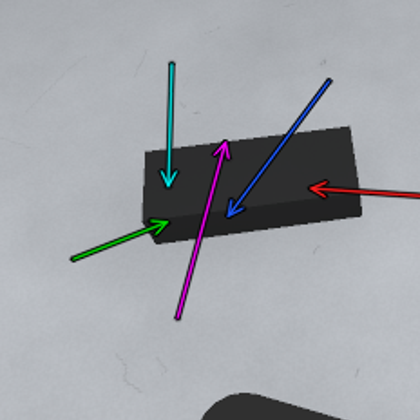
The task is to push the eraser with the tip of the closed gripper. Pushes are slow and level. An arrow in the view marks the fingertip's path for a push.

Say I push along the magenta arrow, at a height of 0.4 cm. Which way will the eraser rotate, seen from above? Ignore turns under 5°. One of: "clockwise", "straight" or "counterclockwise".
clockwise
